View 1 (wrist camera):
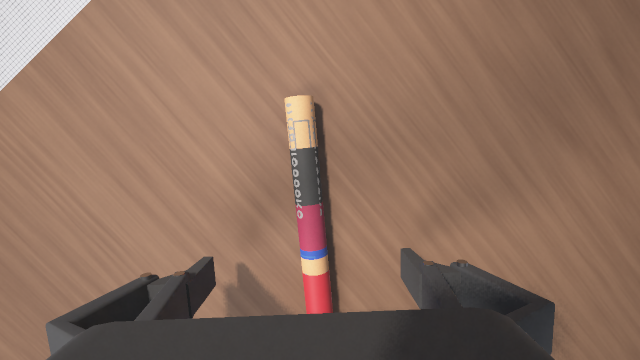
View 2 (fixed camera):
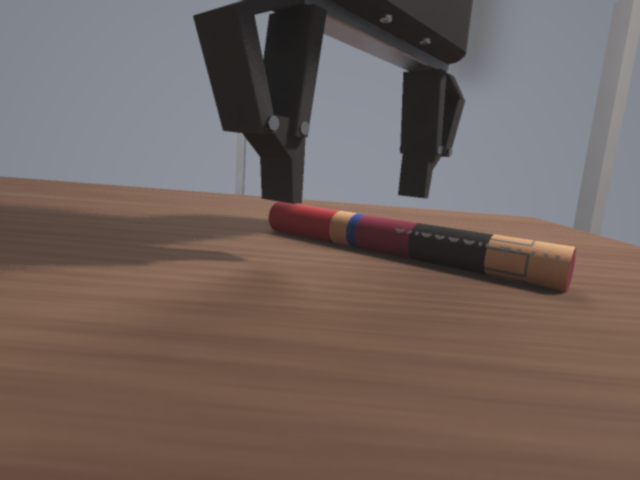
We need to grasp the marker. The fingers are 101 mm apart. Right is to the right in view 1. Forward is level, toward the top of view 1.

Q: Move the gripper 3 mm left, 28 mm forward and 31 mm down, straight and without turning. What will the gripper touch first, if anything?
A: The table
